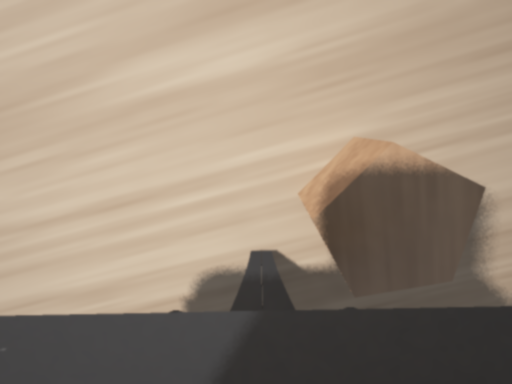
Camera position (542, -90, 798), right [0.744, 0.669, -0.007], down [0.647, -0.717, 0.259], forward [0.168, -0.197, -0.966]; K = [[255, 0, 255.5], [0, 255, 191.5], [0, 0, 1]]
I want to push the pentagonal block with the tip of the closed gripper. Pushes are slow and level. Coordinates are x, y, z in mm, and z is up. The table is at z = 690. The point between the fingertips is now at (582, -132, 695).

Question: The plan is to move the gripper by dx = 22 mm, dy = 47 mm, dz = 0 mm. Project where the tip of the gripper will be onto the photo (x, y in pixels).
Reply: (372, 216)

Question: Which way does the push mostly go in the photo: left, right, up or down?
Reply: right

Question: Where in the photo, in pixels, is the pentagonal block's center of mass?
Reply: (377, 212)

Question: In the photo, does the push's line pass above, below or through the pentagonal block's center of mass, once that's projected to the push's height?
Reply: Below it

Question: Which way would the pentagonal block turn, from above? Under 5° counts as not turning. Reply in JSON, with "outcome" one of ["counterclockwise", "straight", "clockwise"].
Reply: {"outcome": "counterclockwise"}
